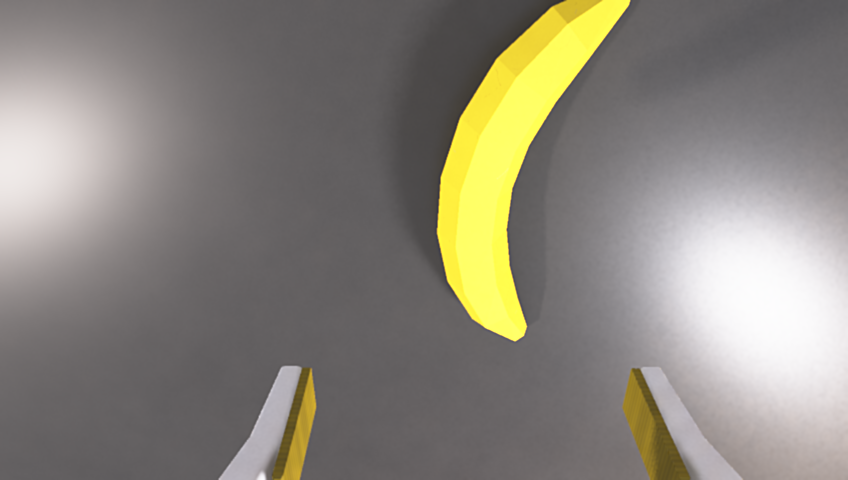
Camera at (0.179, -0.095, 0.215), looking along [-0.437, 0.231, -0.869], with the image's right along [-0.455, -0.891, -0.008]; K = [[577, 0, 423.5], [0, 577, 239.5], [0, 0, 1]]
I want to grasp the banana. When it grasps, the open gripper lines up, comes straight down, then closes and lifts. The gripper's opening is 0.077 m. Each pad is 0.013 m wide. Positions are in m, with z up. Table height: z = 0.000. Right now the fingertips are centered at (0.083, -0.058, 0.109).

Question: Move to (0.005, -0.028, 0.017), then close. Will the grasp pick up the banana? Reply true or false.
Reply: false
